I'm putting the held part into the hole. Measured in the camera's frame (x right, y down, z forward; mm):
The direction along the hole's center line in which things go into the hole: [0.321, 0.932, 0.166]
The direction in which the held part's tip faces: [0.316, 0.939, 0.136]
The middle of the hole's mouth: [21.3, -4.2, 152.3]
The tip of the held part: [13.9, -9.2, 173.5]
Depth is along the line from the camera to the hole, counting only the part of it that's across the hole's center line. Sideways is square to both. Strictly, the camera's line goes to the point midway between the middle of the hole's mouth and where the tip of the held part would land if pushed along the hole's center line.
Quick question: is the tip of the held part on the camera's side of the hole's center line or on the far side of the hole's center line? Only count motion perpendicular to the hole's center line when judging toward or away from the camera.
far side
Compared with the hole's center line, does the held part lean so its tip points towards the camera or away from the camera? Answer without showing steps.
towards
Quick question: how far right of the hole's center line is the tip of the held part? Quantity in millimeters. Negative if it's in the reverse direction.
-7.9
